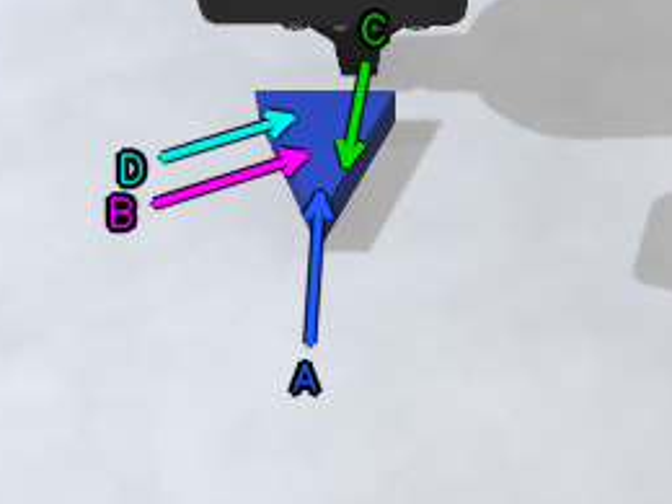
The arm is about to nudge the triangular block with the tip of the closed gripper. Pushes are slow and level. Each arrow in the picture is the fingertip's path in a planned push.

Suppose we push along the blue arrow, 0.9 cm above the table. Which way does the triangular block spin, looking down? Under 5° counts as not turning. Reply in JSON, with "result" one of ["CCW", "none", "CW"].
{"result": "none"}
